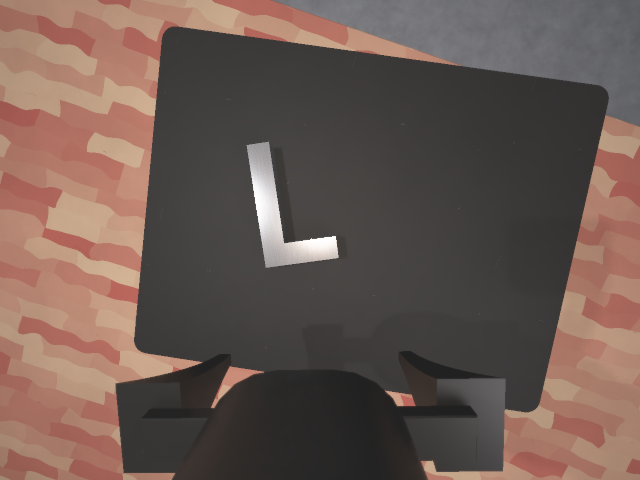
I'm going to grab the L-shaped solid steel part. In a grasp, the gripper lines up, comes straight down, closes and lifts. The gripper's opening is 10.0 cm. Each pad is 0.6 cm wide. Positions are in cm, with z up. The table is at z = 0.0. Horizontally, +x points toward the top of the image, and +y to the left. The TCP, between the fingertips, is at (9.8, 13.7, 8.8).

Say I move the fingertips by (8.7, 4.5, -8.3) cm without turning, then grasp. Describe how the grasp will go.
It's held firmly, and lifts cleanly.

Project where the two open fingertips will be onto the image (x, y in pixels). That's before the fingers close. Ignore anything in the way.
(213, 216) and (324, 212)

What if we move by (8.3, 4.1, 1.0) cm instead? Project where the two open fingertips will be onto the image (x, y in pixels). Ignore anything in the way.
(144, 220) and (330, 214)

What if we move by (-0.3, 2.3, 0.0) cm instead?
(194, 362) and (360, 360)

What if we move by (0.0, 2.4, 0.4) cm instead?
(188, 361) and (359, 358)

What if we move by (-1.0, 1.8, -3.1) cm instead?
(222, 347) and (360, 345)

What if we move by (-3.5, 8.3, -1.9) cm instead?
(123, 390) and (266, 388)

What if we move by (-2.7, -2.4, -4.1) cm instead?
(283, 363) and (414, 361)

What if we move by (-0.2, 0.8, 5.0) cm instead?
(164, 430) and (413, 427)
